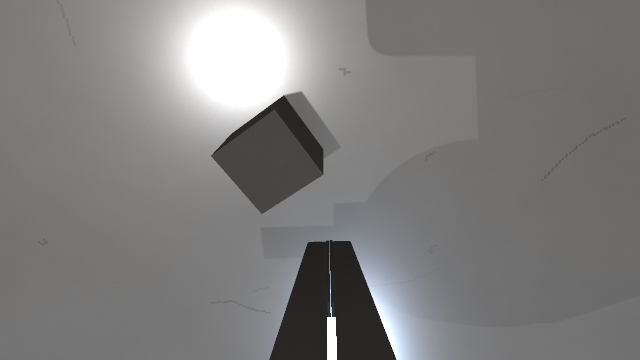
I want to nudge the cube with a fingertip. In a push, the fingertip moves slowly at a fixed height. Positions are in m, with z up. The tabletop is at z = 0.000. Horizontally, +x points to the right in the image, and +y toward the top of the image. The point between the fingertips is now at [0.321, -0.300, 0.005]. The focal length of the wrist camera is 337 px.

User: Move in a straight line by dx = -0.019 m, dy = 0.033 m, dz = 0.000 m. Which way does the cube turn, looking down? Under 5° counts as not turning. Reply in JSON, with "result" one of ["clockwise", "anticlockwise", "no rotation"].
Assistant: {"result": "clockwise"}

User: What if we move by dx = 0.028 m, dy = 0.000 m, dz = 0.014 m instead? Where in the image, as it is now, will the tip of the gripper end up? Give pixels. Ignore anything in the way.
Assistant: [411, 271]
